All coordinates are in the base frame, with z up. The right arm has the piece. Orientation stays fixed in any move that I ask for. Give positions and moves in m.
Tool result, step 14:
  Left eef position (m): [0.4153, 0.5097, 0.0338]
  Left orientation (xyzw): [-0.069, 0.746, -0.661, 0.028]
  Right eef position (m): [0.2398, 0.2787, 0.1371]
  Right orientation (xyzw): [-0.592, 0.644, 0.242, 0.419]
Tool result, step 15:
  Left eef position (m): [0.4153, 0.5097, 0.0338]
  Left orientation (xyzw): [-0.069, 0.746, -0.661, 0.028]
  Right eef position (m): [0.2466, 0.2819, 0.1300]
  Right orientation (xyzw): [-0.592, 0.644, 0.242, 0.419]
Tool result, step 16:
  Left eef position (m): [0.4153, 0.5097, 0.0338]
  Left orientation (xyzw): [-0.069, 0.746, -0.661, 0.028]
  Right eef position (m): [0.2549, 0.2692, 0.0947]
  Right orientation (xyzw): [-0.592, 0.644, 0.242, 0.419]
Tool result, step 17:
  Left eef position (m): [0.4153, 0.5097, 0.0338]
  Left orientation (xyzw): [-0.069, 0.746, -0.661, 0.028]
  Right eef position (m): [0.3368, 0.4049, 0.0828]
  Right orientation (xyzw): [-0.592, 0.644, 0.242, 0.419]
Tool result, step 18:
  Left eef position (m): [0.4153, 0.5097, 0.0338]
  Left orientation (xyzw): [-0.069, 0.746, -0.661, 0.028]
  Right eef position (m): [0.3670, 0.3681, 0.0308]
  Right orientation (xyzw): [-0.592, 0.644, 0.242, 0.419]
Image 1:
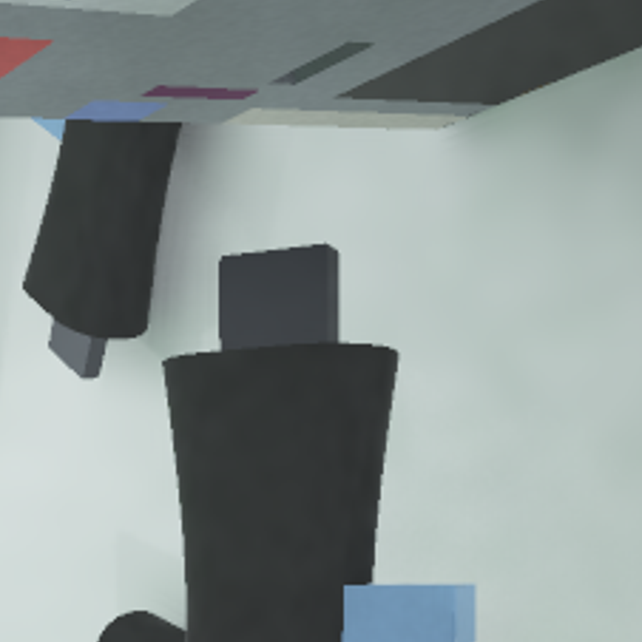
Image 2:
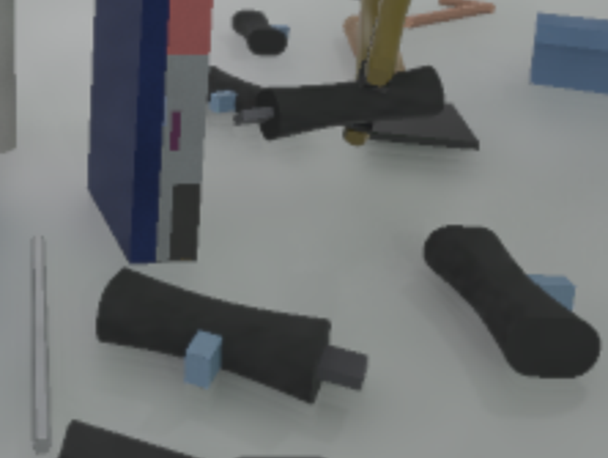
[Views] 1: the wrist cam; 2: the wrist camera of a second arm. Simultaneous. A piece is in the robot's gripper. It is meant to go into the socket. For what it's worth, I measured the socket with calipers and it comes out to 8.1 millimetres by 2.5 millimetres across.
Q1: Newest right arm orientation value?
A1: [-0.592, 0.644, 0.242, 0.419]
